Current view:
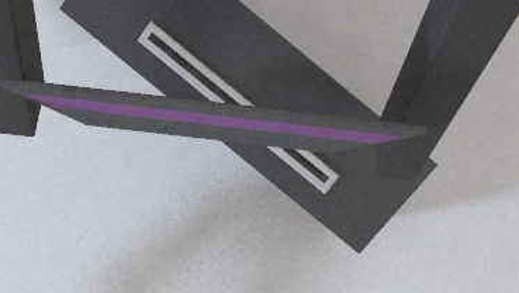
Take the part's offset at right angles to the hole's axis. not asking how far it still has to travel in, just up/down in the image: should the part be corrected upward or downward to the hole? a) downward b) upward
b
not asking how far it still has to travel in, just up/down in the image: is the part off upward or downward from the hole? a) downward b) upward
a
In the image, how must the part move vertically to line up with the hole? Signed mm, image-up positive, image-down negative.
+6 mm
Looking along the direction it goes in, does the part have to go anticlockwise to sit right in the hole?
No
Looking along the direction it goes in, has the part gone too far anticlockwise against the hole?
Yes
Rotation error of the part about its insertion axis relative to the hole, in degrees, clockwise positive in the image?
-31.4
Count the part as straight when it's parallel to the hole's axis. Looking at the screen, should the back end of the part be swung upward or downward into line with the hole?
downward
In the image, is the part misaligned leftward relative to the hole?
Yes
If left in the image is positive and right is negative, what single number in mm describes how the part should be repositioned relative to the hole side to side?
-6 mm
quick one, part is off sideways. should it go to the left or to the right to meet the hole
to the right
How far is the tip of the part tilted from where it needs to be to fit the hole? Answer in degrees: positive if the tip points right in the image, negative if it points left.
-6.2°
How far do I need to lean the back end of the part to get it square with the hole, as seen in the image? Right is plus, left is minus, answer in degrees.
-6.2°
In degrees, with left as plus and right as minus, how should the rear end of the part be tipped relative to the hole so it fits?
+6.2°
